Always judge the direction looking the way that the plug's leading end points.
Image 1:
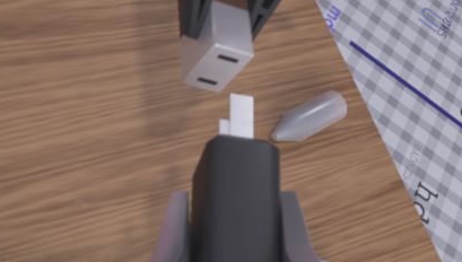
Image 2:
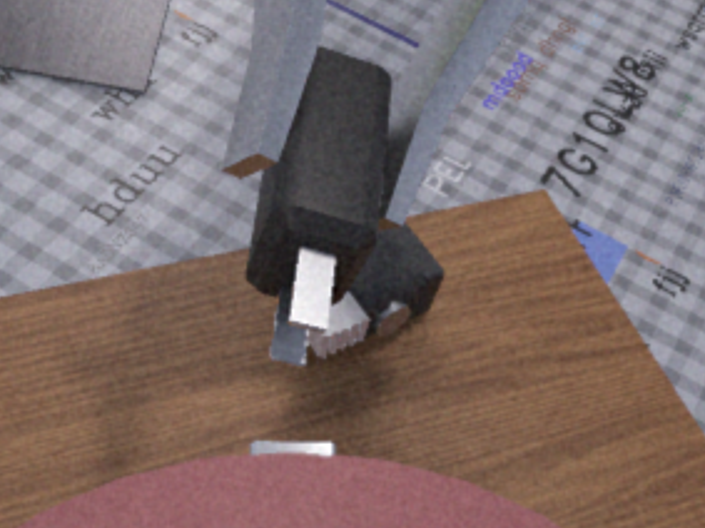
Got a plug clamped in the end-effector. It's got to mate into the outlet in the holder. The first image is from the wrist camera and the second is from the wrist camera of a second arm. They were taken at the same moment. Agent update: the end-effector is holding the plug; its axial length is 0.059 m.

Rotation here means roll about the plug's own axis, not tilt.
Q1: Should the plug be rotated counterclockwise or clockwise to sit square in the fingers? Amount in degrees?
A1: counterclockwise, 14°
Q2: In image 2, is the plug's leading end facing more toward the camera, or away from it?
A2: toward
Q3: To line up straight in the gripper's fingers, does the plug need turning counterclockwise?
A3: yes
